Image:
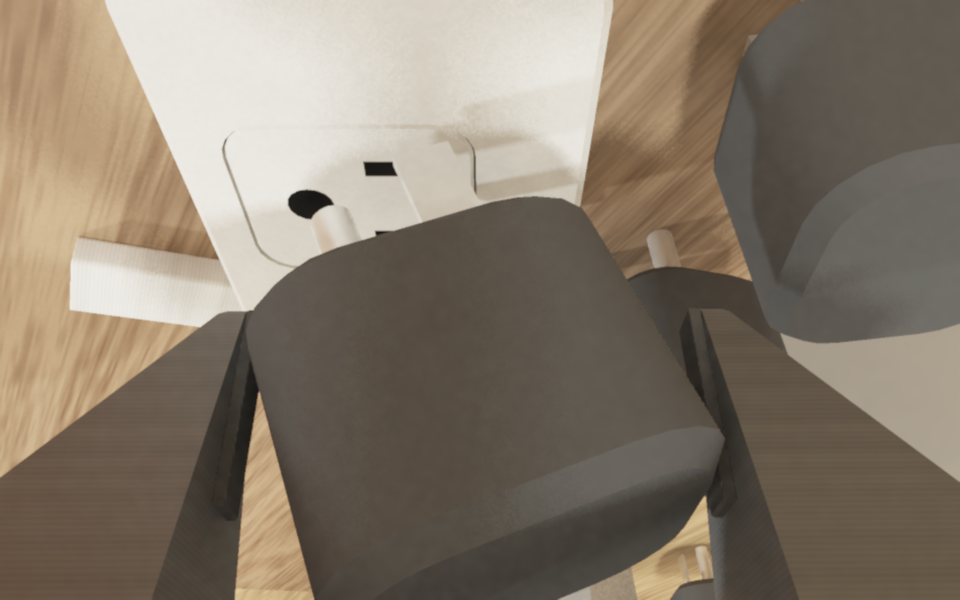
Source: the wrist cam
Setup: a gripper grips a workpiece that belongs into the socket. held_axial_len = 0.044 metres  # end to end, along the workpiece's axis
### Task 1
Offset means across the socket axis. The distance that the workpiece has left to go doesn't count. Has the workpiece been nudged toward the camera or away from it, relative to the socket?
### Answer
Toward it
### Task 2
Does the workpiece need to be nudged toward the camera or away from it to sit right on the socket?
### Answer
Away from it
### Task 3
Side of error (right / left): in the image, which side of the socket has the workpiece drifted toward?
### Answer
Right
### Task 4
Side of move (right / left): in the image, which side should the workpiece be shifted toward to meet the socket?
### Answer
Left
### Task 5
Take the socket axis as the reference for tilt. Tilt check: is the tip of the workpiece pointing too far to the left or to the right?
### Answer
left
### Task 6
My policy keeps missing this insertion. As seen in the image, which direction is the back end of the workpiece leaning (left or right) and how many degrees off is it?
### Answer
Right, 20 degrees
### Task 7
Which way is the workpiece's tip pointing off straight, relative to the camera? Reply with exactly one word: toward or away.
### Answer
away
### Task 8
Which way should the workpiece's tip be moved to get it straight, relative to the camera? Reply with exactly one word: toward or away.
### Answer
toward
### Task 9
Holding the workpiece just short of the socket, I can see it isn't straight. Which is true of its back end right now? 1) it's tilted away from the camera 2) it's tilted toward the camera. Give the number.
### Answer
2
